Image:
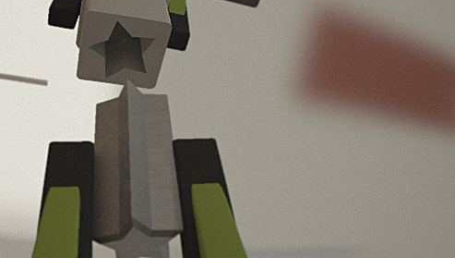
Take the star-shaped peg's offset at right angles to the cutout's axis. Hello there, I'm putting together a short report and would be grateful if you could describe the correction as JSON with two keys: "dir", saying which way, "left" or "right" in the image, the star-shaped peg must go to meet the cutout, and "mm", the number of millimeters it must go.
{"dir": "left", "mm": 2.2}

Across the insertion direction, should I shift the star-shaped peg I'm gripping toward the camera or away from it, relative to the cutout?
I should shift it away from the camera.

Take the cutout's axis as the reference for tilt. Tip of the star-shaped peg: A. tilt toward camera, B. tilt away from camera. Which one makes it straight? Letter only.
B

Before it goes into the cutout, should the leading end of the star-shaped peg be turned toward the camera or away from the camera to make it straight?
away

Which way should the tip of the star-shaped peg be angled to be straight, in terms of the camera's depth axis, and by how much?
Away from the camera, 2.0°
